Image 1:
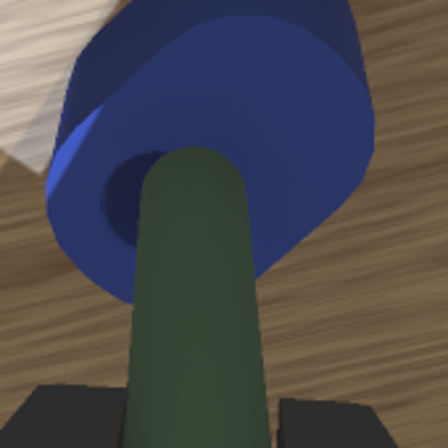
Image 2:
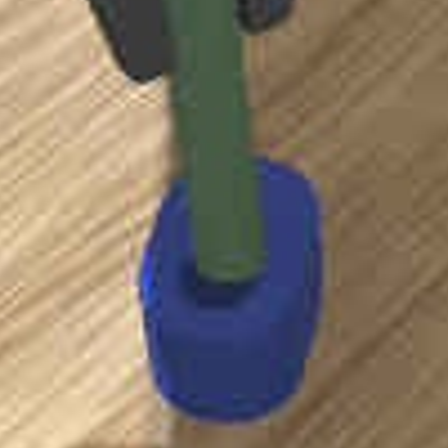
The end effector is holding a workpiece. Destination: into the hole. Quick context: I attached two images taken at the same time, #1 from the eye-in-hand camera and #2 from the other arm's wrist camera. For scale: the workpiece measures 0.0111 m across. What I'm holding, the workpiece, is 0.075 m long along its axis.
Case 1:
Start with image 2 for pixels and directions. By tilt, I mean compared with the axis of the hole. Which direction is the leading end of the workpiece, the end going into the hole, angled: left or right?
right
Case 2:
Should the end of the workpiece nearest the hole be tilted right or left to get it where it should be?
left
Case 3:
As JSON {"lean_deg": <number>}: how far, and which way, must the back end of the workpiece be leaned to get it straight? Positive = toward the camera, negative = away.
{"lean_deg": 7.4}
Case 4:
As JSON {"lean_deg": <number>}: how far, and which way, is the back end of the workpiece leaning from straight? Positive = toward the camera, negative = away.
{"lean_deg": -7.4}
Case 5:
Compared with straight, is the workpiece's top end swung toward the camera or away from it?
The top end is swung away from the camera.
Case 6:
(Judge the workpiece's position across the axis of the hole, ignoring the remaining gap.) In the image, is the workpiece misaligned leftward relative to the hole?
No
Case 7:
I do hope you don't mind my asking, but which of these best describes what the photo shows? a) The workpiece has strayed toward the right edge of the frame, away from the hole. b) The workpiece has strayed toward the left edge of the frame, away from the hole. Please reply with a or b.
a
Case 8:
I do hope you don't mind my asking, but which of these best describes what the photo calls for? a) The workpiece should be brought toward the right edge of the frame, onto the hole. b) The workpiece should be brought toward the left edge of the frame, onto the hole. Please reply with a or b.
b
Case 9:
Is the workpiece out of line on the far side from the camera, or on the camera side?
On the far side from the camera, 3 mm.
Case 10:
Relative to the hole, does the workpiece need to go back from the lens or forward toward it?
Forward toward the lens, 3 mm.
